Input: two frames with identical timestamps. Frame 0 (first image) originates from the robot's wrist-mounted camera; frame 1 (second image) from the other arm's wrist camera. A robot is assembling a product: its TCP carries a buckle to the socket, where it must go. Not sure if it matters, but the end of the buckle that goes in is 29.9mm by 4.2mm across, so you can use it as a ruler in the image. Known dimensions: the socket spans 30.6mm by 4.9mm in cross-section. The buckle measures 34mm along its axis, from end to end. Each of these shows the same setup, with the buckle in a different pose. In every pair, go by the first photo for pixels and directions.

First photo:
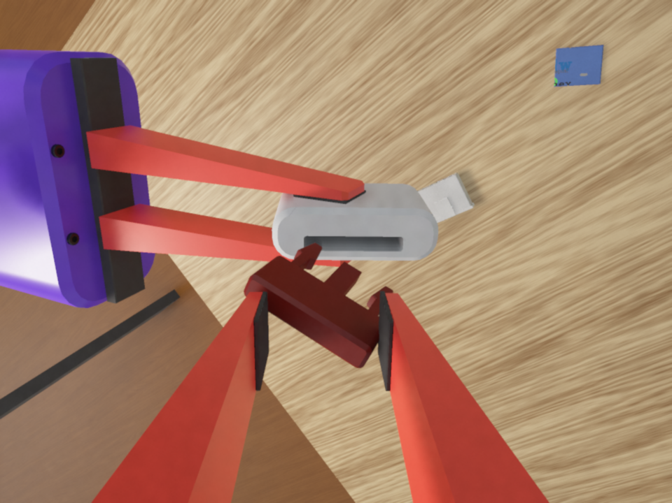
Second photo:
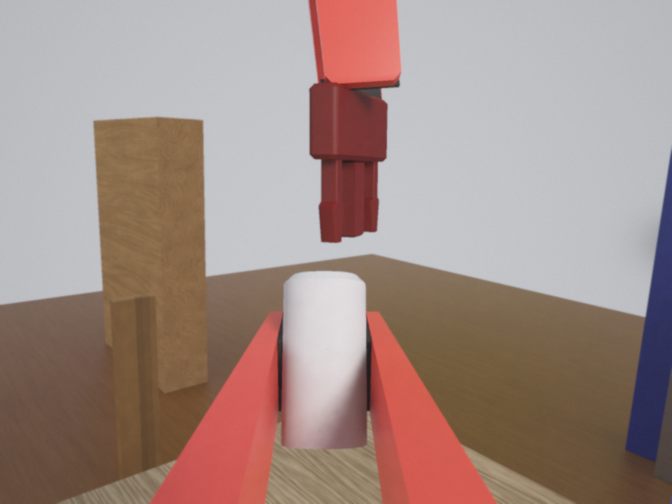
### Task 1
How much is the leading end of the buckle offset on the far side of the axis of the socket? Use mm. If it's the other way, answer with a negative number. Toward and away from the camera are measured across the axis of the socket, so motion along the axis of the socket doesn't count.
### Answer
4

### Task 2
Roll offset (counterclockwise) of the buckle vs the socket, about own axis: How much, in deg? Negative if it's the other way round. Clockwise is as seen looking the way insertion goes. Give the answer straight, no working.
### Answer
-25

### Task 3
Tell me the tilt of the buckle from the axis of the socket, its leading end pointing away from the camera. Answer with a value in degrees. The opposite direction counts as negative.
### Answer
3

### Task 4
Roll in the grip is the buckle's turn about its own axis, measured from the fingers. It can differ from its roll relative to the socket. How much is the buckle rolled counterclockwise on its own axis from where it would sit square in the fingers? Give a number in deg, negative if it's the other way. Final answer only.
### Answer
-25

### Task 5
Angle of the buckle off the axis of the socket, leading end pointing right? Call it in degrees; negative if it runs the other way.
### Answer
21

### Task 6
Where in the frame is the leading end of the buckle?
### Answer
[350, 271]

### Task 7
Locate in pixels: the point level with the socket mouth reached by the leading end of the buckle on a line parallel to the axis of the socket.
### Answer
[348, 255]

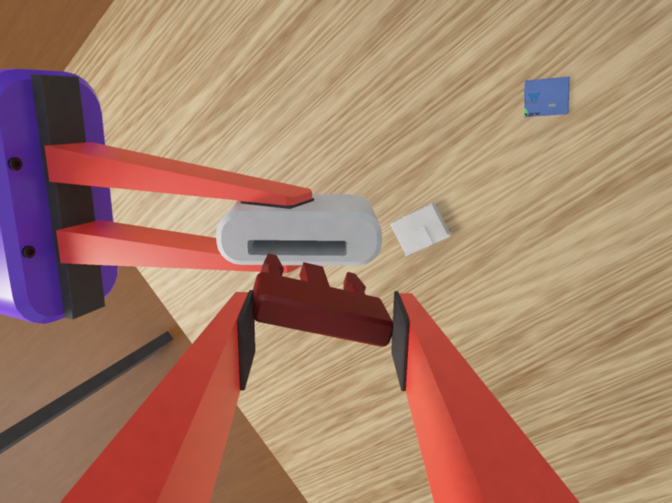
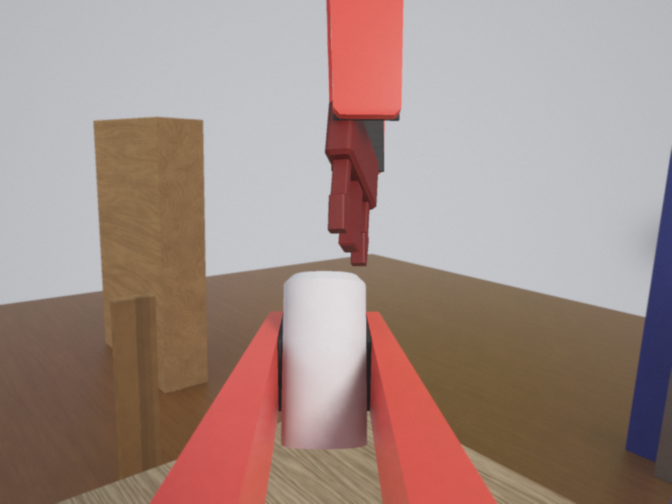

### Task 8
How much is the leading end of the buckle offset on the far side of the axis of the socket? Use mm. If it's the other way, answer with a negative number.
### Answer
3

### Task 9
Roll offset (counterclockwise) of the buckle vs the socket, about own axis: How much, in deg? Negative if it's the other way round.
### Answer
-16

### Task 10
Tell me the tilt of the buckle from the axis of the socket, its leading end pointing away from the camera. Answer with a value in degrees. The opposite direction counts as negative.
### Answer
-3

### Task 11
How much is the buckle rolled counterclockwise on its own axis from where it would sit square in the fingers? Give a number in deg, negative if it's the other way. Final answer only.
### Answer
-16

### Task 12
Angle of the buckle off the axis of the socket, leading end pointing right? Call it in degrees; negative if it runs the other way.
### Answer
-8

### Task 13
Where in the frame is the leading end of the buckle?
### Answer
[311, 270]

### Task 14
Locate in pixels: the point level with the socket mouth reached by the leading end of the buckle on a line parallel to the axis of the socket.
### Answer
[311, 259]

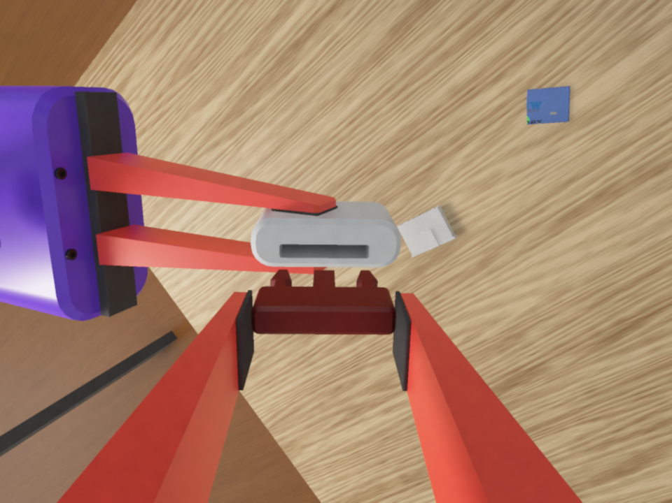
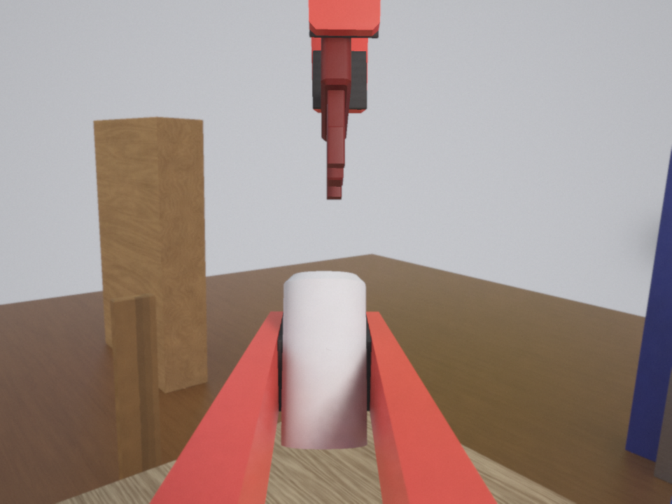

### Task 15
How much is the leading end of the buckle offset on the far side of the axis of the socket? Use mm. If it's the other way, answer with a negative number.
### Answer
0

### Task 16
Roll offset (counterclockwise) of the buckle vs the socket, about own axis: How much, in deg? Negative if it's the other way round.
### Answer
0

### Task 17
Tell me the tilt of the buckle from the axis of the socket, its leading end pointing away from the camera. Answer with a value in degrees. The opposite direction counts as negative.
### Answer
0

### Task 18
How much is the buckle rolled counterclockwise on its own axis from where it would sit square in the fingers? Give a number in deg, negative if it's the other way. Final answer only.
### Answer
0

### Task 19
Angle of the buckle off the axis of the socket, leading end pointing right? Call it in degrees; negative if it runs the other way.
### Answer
0

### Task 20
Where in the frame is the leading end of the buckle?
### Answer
[324, 276]

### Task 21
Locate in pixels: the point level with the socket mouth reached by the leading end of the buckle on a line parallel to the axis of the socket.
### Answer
[324, 251]
